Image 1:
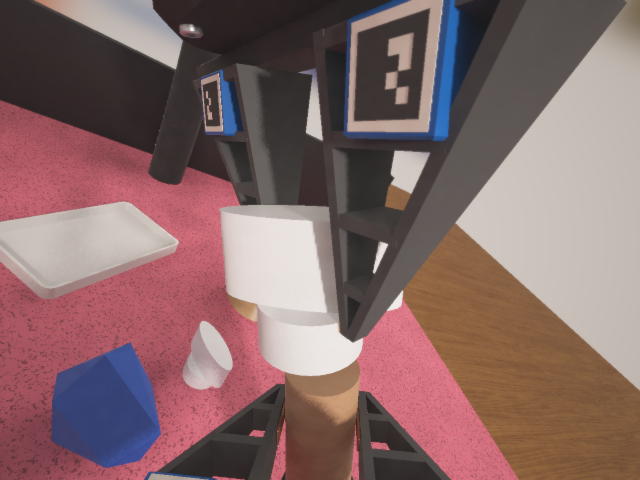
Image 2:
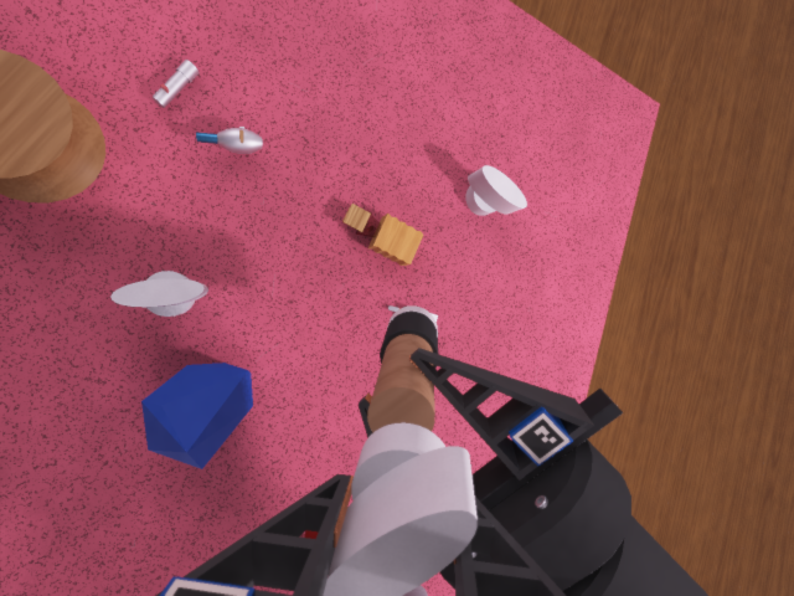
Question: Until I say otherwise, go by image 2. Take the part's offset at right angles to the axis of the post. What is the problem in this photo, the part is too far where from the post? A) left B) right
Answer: B

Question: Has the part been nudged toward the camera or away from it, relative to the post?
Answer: Away from it
